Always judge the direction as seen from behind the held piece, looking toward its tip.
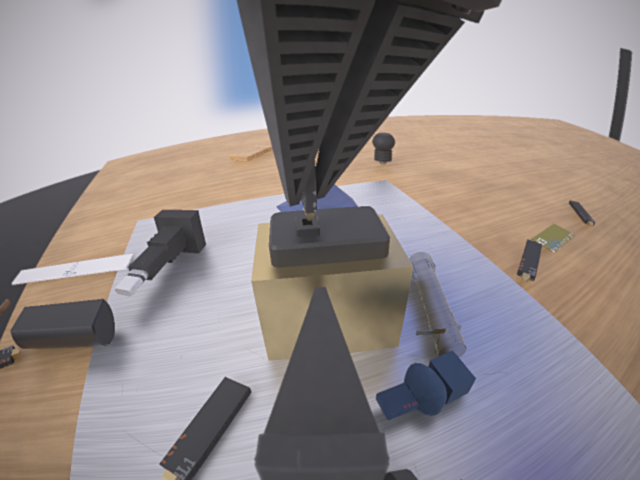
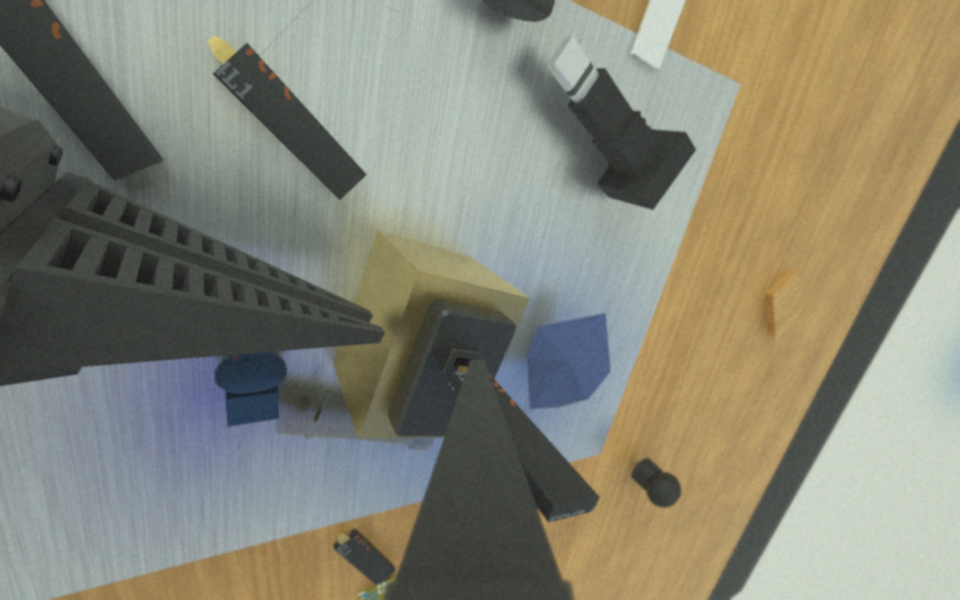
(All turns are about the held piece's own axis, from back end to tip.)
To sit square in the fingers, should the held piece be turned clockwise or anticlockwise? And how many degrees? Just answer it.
anticlockwise, 20 deg
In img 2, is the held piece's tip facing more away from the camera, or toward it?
away
